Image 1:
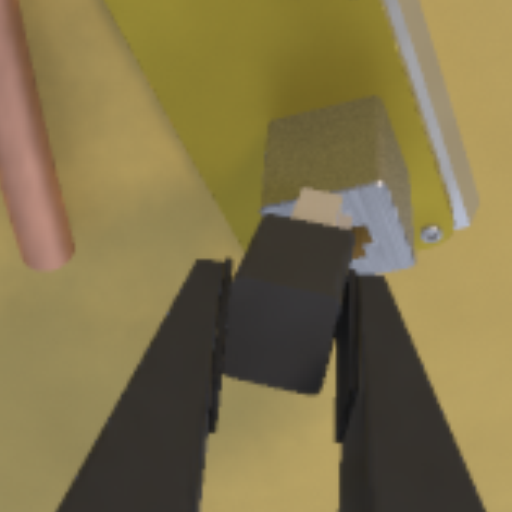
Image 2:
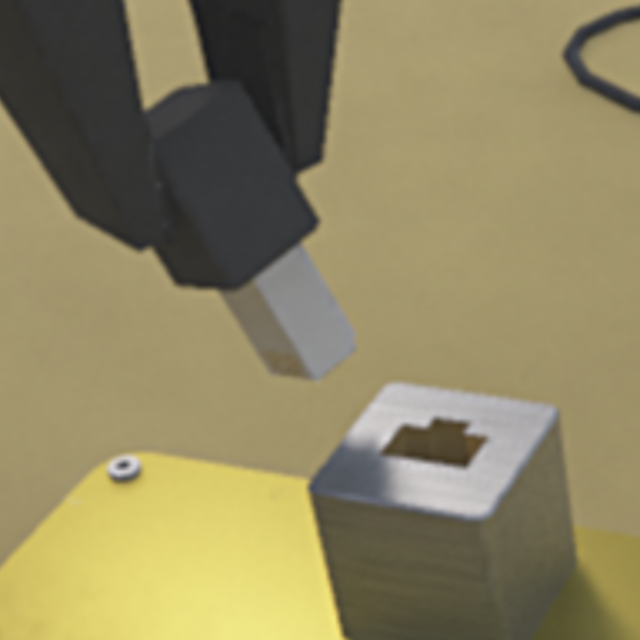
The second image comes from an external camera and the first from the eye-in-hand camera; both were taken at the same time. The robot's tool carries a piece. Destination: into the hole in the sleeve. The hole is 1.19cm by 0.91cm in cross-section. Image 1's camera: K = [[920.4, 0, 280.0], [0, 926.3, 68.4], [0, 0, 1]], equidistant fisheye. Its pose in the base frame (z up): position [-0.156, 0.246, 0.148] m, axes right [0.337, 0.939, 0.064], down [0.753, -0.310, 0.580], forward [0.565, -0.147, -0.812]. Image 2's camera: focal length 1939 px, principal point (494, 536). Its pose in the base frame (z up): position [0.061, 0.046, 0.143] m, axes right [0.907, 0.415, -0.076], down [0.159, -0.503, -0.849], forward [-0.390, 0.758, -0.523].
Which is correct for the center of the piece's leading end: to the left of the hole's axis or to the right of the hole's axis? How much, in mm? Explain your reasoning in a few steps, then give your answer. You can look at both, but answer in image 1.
Leading end at (317, 222), hole at (340, 239)
Gap along the axis ≈ 9.0 mm
Pushed straight in, it lands at (318, 183)
Its miss has a component of 22.0 px left
Scale that way ≈ 5.71 px/mm
Offset = 22.0 / 5.71 = 3.9 mm
So: left, 3.9 mm

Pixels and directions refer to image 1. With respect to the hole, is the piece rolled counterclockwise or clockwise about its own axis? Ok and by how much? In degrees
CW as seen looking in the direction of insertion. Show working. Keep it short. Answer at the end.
Across its leading end, its midline runs from (291, 217) to (344, 227)
Matched to the hole, that would run from (292, 227) to (343, 217)
So it's rolled about 25° clockwise
So: clockwise, 25°

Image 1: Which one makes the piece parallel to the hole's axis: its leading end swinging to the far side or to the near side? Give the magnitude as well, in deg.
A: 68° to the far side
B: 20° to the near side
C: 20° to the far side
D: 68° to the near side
B

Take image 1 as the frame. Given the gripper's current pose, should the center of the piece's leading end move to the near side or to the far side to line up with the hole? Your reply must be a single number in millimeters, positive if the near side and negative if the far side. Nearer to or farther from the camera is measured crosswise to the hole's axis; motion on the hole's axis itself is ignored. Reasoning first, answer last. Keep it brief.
Image 1: leading end at (317, 222), hole at (340, 239)
Image 2: leading end at (314, 362), hole at (433, 446)
Let g be the gap along the axis, d the offset away from image 1's camera, and s the offset to the right in image 1
s ≈ -3.8 mm
In image 1 it looks -2.8 mm out along the axis: 0.75 g + 0.66 d + 0.01 s = -2.8
In image 2 it looks 12.2 mm out along the axis: 0.82 g - 0.43 d + 0.37 s = 12.2
Solving: g = 9.0 mm, d = -14.4 mm
So: -14.4
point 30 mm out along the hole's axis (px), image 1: (339, 379)
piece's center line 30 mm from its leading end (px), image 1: (282, 322)
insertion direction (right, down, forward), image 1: [0.05, -0.61, 0.79]
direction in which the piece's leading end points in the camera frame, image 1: [0.19, -0.30, 0.93]
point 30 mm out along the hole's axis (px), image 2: (394, 222)
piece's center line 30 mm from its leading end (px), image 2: (180, 145)
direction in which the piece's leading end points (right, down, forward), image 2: [0.46, 0.77, 0.44]
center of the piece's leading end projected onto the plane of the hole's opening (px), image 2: (327, 425)

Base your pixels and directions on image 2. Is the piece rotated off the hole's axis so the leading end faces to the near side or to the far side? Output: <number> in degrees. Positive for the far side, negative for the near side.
-11

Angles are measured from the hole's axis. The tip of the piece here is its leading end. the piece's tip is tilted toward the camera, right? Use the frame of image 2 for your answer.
yes
